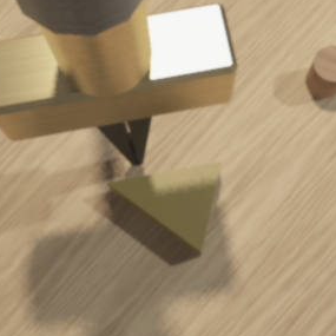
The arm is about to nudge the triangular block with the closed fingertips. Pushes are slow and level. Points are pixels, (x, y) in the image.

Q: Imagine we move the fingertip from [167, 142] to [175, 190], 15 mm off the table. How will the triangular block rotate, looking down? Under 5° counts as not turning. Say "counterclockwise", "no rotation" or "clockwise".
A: no rotation
